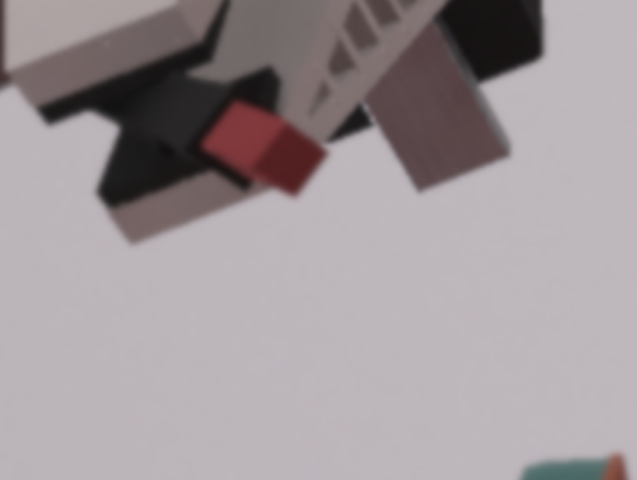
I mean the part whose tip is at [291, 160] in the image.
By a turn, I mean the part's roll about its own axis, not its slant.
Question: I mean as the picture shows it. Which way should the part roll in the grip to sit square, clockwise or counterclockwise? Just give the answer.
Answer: Clockwise
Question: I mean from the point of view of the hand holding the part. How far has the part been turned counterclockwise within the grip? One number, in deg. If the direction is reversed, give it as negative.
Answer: -20.0
